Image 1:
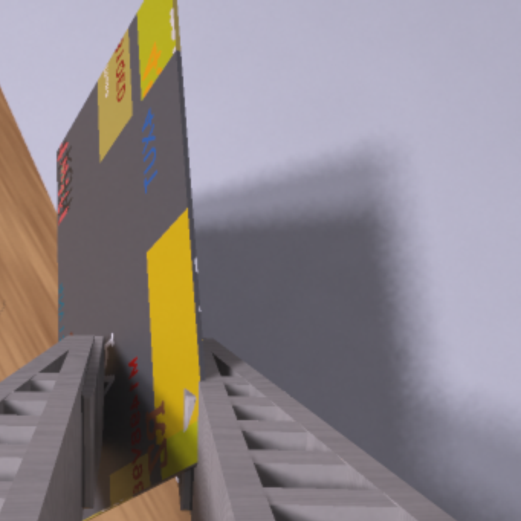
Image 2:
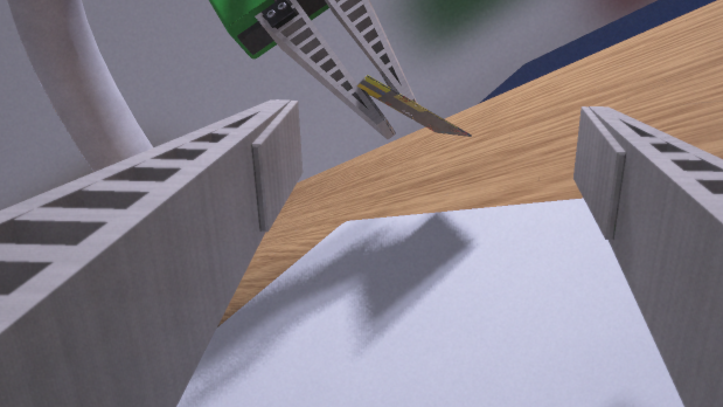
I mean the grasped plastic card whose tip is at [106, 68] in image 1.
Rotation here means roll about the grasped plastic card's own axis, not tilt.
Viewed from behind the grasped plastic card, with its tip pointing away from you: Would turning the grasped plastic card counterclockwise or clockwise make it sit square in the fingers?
Counterclockwise
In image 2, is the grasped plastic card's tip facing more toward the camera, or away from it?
Toward
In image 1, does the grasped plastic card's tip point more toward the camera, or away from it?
Away
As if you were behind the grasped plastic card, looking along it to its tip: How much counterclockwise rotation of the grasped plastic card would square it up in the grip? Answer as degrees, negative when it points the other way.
25
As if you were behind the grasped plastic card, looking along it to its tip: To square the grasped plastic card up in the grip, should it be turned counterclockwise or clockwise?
Counterclockwise
